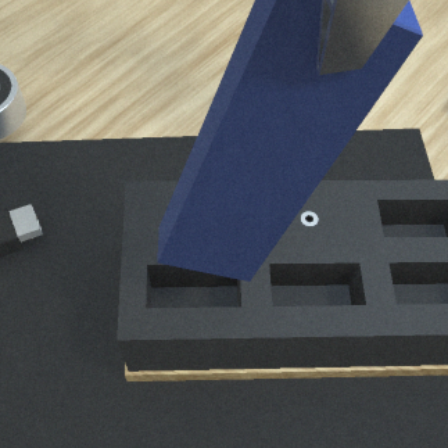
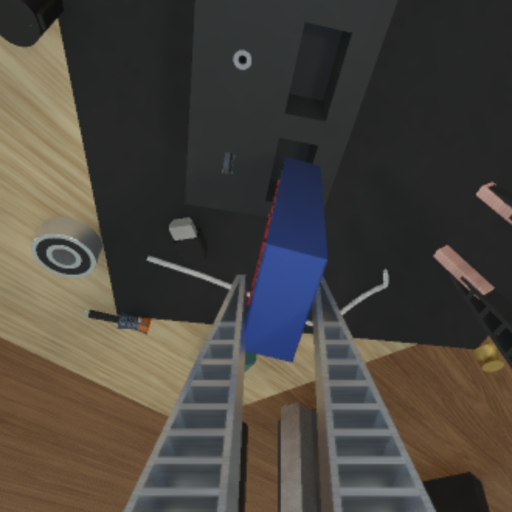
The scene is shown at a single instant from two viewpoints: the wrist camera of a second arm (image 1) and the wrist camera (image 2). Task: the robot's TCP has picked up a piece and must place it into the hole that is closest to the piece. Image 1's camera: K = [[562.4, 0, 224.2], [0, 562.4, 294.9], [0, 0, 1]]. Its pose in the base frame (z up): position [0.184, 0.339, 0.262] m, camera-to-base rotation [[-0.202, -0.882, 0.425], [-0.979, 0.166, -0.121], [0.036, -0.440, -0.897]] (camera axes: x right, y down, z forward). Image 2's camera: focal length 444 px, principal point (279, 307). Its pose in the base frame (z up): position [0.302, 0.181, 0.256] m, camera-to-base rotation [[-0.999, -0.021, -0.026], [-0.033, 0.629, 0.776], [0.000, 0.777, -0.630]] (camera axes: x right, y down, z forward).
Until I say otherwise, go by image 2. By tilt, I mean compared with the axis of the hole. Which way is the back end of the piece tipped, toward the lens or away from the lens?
Toward the lens

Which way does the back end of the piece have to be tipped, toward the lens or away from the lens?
Away from the lens

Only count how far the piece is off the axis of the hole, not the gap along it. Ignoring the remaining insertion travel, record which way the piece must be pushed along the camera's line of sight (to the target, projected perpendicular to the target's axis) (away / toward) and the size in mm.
Away, 4 mm

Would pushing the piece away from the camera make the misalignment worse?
No

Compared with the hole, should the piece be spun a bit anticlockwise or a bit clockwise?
anticlockwise

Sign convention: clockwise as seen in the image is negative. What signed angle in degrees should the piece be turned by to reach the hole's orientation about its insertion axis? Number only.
2.1

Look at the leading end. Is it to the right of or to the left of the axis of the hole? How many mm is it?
Right, 1 mm

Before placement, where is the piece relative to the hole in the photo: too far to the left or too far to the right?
It's too far to the right.

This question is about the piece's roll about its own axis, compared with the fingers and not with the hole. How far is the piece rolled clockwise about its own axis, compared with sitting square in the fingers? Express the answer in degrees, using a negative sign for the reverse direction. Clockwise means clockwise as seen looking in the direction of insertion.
14.4

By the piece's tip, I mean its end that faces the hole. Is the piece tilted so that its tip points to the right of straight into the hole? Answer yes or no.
yes

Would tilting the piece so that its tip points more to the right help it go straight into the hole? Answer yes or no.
no
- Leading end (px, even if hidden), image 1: (204, 255)
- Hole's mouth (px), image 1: (193, 285)
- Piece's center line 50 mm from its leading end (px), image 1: (255, 162)
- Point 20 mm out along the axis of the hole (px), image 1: (193, 262)
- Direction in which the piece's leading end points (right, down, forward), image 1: [-0.35, 0.53, 0.77]
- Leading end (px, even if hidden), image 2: (293, 197)
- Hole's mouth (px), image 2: (290, 174)
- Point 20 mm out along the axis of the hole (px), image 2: (290, 197)
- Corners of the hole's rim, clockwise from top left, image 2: (279, 137), (318, 145), (299, 207), (265, 201)
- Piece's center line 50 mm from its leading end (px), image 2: (288, 235)
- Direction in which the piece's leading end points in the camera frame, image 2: [0.06, -0.51, 0.86]
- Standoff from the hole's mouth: 26 mm
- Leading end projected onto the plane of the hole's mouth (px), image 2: (292, 168)
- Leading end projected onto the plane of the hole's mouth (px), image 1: (203, 285)

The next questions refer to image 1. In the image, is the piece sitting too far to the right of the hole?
Yes
